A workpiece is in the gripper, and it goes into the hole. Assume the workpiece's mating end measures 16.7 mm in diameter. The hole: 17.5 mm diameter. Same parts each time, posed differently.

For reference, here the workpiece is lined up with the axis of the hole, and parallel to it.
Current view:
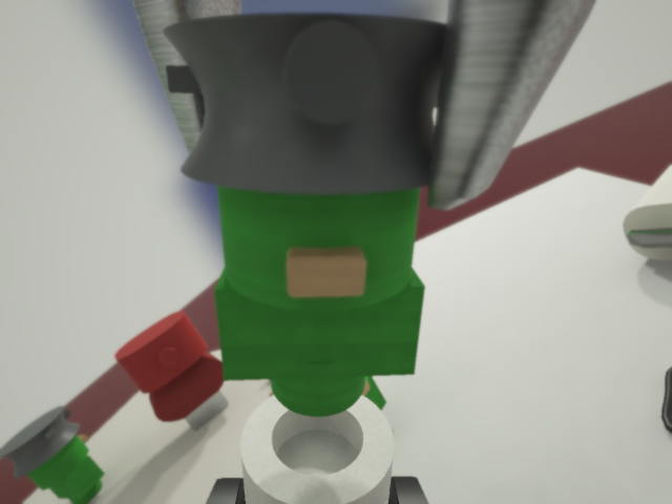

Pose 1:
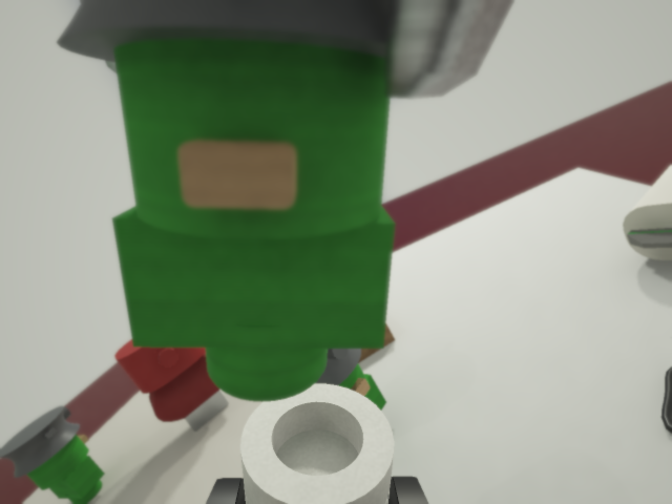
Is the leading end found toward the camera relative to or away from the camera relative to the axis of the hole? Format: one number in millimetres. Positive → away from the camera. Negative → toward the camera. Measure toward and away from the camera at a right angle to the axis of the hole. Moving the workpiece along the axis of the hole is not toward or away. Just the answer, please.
-9.6
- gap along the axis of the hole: 24.3 mm

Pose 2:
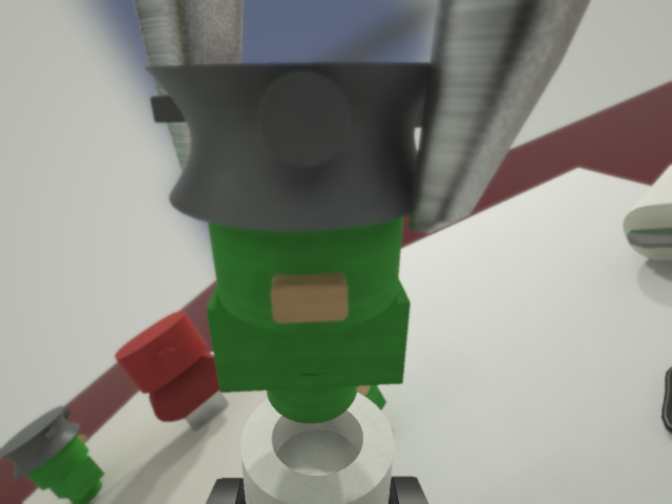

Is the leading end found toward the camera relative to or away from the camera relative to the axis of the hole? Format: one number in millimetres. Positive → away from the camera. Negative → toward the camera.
1.8
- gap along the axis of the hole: 9.3 mm

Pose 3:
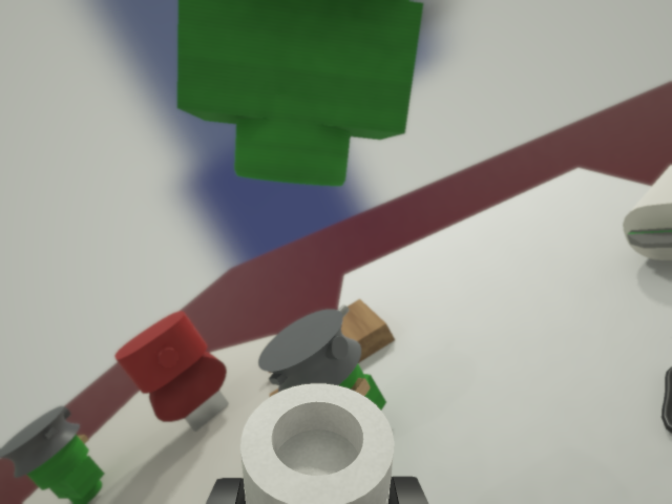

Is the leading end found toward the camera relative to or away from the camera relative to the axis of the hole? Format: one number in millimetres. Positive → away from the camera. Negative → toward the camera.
3.5
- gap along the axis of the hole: 47.7 mm

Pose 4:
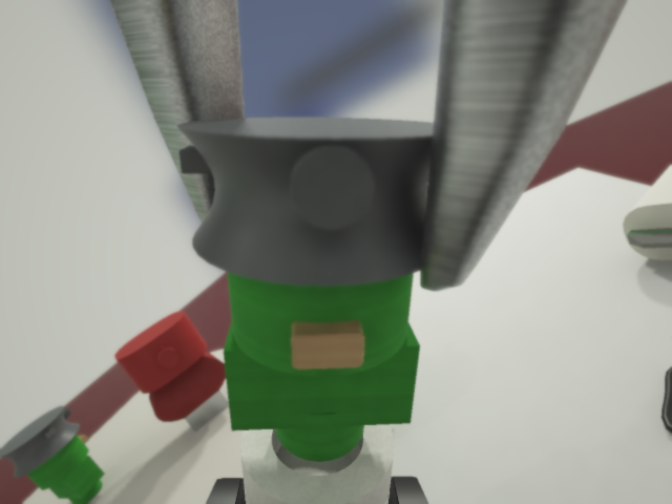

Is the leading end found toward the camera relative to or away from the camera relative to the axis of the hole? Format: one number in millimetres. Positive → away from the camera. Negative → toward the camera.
0.0
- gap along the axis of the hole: 2.4 mm

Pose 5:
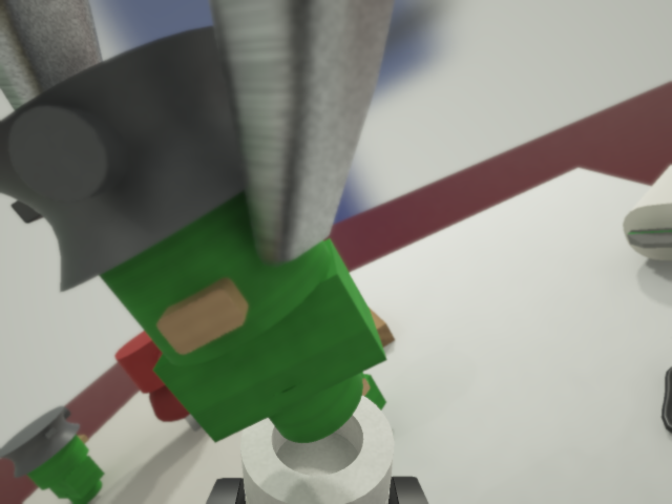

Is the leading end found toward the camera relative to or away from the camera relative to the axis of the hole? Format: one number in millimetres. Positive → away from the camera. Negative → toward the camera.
-3.3
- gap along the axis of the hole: 10.8 mm

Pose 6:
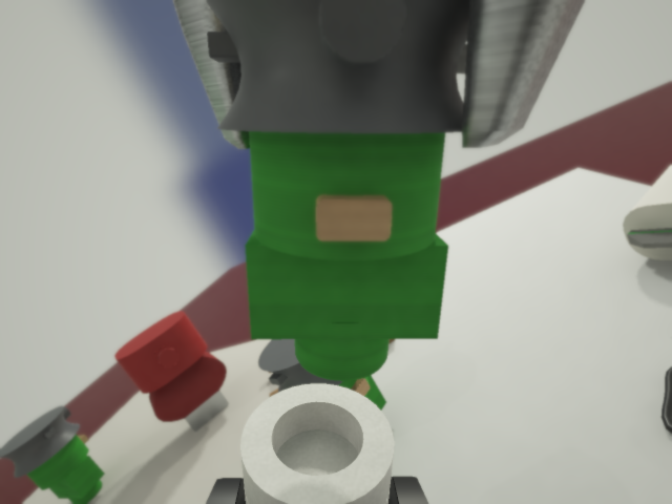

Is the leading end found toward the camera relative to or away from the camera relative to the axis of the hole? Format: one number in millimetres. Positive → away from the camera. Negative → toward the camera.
3.0
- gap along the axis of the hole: 16.6 mm

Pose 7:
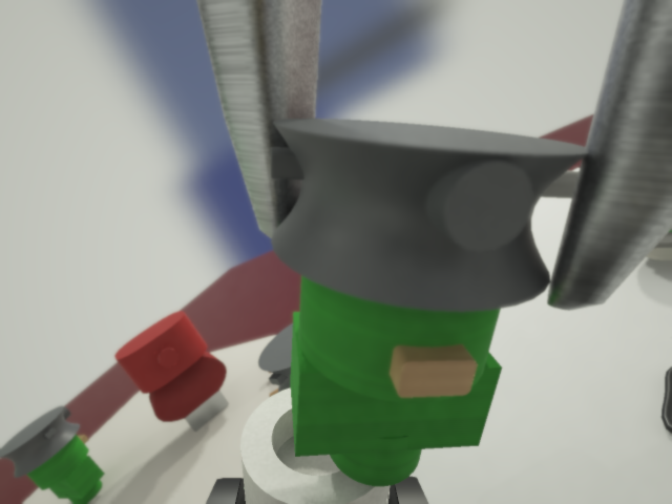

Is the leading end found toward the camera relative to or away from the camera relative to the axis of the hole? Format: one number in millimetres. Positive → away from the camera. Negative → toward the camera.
-3.4
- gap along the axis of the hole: 2.0 mm
